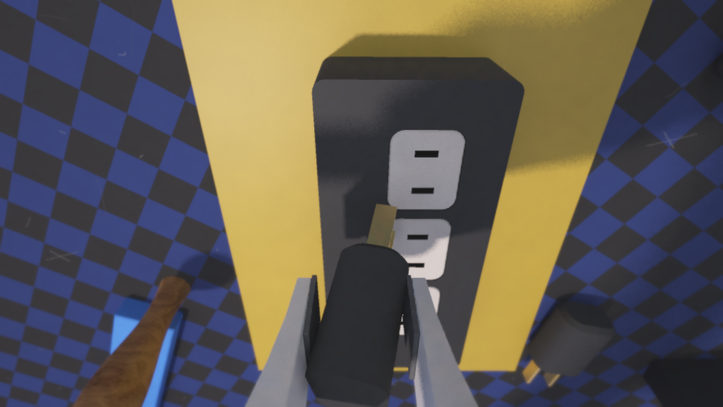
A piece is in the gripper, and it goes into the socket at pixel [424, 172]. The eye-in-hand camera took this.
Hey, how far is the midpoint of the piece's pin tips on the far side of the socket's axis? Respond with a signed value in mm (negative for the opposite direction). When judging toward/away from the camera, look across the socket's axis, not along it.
11.5
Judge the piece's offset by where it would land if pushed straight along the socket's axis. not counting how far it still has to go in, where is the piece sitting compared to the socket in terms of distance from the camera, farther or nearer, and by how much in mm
farther, 11.5 mm
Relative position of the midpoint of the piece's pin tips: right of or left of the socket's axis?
left
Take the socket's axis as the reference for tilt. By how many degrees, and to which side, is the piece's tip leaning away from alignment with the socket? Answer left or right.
16 degrees, right
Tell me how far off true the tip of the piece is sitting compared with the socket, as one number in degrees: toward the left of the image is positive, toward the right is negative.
-16°
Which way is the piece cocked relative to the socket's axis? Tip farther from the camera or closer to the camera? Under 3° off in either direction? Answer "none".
closer
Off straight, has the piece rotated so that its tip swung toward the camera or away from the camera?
Toward the camera
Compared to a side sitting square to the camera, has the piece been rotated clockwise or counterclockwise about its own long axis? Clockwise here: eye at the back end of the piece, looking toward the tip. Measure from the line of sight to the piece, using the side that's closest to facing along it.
counterclockwise
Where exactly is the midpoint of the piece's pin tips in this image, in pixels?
(386, 218)
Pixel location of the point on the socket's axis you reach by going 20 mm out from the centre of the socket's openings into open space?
(435, 209)
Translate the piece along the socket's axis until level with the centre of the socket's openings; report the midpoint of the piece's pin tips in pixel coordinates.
(385, 211)
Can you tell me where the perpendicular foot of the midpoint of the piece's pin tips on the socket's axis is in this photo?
(426, 179)
